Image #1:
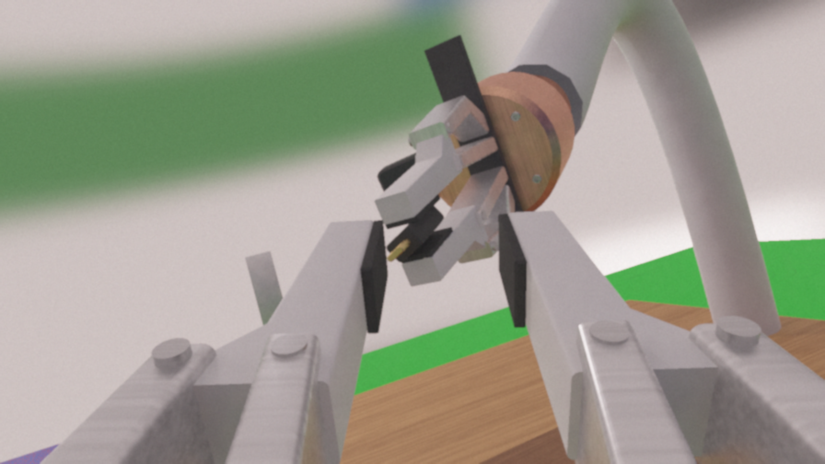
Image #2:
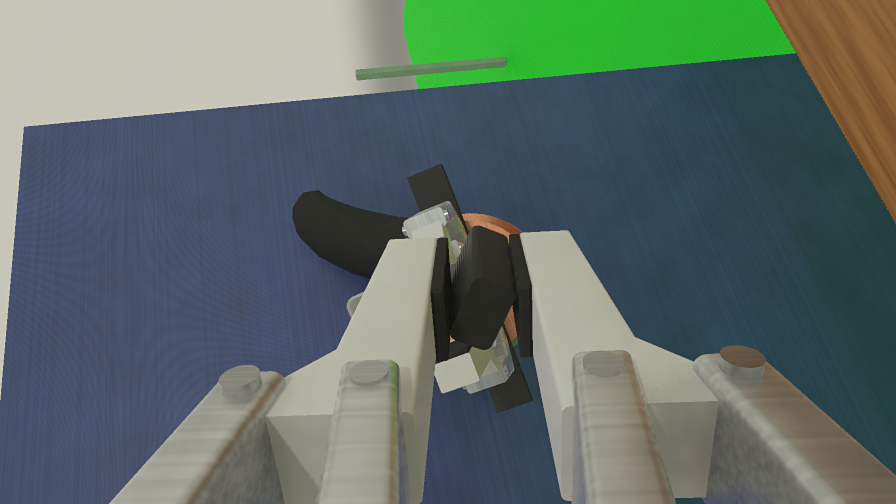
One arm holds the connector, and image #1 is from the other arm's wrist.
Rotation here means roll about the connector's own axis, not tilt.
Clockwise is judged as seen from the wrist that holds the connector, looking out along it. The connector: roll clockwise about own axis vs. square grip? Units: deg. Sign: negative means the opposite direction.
25
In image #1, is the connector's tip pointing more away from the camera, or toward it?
toward
